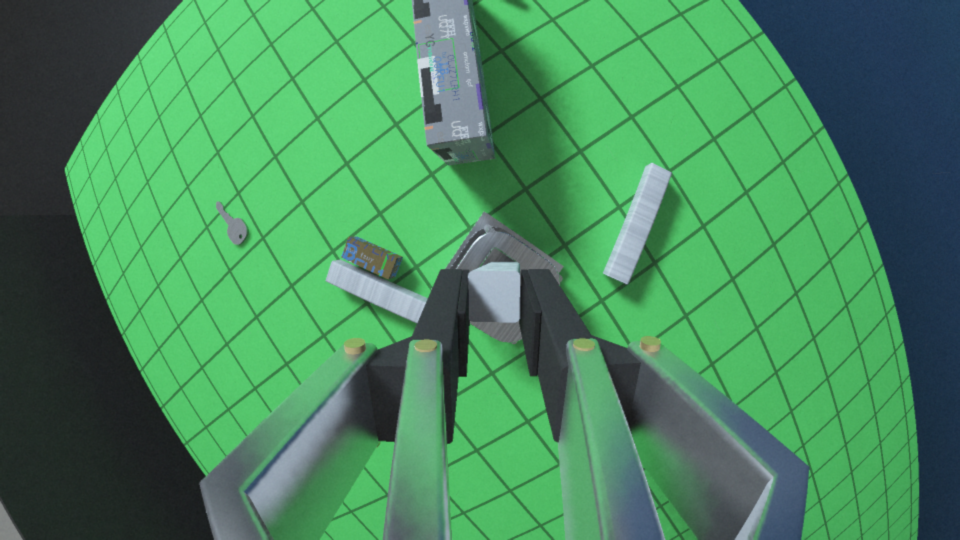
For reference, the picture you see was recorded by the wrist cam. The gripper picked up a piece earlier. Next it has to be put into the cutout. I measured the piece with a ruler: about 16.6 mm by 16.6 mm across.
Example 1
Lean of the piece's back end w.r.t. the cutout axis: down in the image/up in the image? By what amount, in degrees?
9 deg up
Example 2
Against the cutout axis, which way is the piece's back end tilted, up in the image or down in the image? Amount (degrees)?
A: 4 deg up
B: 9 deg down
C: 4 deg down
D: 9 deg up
D
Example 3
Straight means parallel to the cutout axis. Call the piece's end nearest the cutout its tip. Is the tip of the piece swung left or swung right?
It's swung right.
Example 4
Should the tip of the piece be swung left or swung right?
It should be swung left.
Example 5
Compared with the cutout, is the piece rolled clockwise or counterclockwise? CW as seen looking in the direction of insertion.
Counterclockwise
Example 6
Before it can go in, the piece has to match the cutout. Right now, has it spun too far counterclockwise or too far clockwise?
counterclockwise
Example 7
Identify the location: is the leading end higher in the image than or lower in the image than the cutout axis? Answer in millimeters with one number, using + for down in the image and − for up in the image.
0
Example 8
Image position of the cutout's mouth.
(497, 266)
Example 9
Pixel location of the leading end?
(504, 278)
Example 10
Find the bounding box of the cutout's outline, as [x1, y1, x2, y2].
[478, 247, 517, 285]
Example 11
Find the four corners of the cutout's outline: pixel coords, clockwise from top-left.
(494, 247), (517, 263), (501, 285), (478, 270)
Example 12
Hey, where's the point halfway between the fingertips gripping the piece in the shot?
(494, 296)
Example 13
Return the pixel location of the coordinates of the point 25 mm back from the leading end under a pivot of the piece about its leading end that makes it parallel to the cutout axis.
(510, 290)
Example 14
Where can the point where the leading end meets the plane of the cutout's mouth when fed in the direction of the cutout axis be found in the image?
(497, 266)
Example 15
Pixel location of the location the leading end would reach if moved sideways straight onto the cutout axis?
(504, 278)
